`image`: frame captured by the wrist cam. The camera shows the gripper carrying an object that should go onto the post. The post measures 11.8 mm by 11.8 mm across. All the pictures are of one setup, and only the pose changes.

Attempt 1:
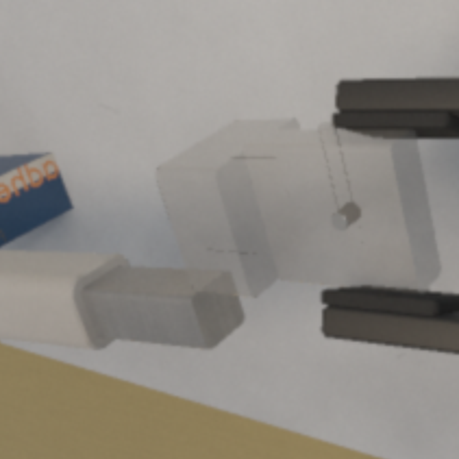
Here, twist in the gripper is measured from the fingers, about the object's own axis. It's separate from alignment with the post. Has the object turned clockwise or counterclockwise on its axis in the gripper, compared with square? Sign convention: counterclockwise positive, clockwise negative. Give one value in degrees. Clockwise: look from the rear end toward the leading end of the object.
29

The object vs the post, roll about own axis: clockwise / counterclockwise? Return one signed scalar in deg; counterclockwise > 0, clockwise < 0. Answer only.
2

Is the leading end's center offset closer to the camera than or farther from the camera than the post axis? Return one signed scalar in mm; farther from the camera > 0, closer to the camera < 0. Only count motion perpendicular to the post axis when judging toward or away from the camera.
-16.3
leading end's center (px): (216, 203)
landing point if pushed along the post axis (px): (160, 203)

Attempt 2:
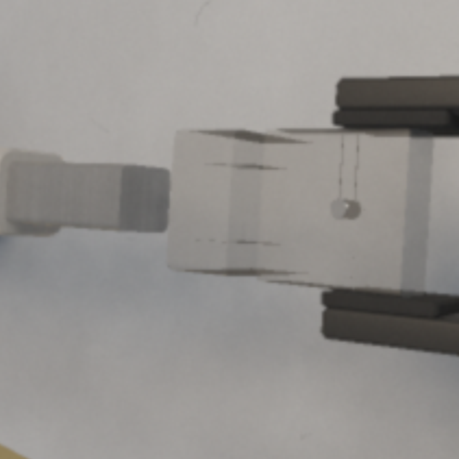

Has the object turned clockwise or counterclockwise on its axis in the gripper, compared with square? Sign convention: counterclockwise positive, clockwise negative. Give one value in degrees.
0

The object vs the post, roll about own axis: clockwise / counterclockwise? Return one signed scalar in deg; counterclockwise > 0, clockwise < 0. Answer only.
0

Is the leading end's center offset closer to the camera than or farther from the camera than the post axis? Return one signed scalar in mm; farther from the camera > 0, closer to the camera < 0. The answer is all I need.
0.0
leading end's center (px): (216, 202)
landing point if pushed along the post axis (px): (145, 199)

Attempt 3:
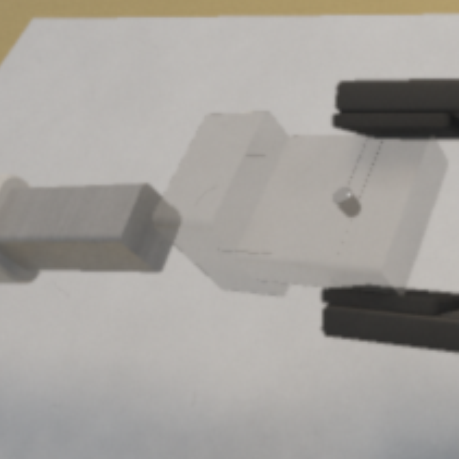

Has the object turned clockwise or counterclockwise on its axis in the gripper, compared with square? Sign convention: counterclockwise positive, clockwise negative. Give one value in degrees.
-32

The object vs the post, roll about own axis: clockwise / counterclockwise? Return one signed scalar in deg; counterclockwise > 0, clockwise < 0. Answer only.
-2

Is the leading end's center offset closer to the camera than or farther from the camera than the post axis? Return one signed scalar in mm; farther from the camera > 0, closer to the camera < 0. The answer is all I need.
4.2
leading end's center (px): (216, 203)
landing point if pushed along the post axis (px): (168, 204)

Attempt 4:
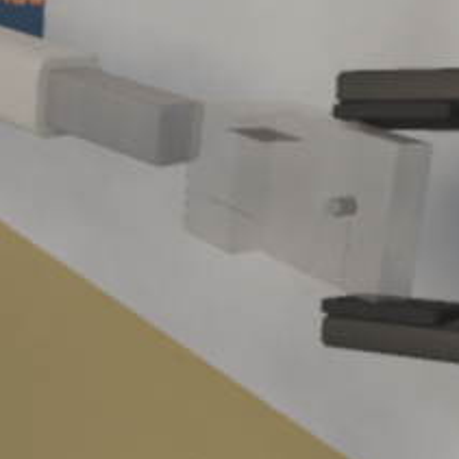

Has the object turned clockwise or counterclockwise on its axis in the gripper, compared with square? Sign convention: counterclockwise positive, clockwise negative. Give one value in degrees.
9

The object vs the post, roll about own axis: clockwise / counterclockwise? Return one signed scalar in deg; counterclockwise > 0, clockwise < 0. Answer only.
-1

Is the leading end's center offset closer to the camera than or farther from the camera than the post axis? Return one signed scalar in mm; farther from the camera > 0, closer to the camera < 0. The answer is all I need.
-4.6
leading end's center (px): (242, 163)
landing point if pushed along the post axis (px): (161, 135)

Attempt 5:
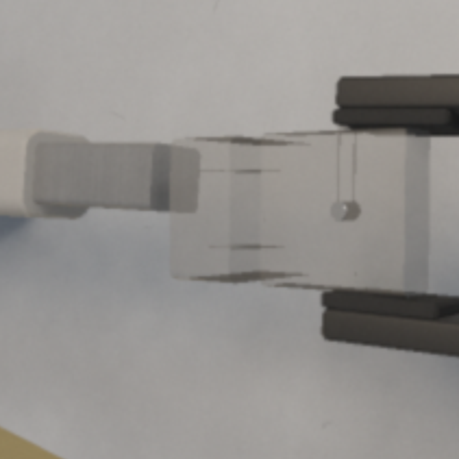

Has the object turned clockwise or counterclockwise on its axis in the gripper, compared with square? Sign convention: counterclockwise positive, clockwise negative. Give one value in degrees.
3

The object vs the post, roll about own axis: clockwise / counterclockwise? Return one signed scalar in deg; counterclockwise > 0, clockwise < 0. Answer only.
3

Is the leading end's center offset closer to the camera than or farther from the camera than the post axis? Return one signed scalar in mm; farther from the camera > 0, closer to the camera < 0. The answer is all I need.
-1.6
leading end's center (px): (216, 208)
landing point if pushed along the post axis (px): (168, 205)

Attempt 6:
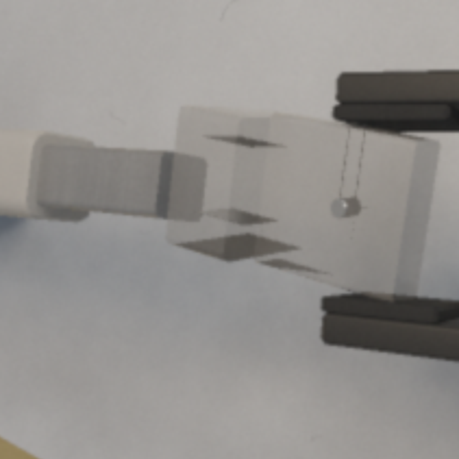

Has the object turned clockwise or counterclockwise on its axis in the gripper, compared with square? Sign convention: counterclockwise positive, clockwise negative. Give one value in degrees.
7

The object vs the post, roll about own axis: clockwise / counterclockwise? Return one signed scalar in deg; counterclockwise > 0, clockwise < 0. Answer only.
9

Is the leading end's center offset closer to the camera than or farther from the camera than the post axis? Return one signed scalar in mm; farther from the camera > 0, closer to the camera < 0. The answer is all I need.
-2.8
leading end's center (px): (218, 173)
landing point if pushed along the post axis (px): (172, 170)

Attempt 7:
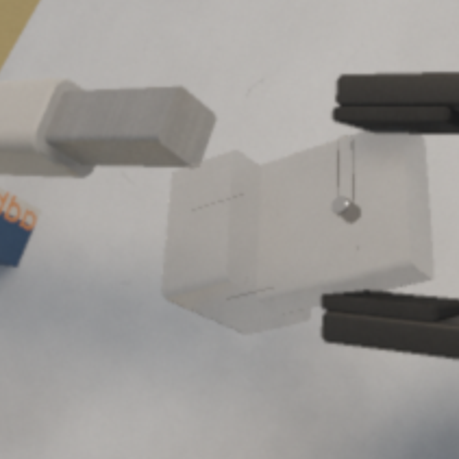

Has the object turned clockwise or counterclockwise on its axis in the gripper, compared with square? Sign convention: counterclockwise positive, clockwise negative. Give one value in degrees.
-21

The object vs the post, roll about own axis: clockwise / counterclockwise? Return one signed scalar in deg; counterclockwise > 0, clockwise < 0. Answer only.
2

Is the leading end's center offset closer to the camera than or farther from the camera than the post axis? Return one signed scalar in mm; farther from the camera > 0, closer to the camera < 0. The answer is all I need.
-9.9
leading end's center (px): (211, 254)
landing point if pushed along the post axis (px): (144, 248)
